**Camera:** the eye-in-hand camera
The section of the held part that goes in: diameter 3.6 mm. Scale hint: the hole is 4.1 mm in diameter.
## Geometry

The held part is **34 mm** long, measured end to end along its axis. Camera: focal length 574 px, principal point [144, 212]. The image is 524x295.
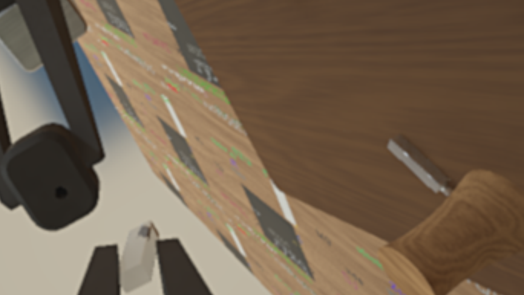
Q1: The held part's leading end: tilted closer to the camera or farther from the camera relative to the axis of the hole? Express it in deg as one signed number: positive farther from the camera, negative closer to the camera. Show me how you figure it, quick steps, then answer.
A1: If it were straight, the held part would be seen about 21° from end-on
It's seen about 22° from end-on
Its tail end leans 22 - 21 = 1° farther from the camera, so its leading end points closer to the camera
=> -1
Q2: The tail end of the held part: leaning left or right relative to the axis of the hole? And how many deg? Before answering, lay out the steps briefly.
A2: Leading end at [145, 227]
30 mm back along its center line: [135, 271]
If it were straight, that would be at [152, 269]
The difference has a component of 16.9 px left
At about 3.98 px/mm, that's 16.9 / 3.98 = 4.2 mm
Its tail end leans asin(4.2 / 30) = 8° that way, so its leading end points right
=> 8° left
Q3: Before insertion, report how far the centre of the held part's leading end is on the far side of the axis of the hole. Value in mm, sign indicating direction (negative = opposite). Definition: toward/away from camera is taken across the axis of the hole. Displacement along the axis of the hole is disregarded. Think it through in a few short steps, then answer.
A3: Leading end at [145, 227], hole at [61, 192]
Gap along the axis ≈ 7.1 mm
Pushed straight in, it lands at [144, 219]
Its miss has a component of 22.0 px farther from the camera
Scale that way ≈ 3.07 px/mm
Offset = 22.0 / 3.07 = 7.2 mm
=> 7.2
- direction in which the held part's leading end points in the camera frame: [0.09, -0.34, 0.93]
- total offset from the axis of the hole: 27.0 mm
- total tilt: 8°
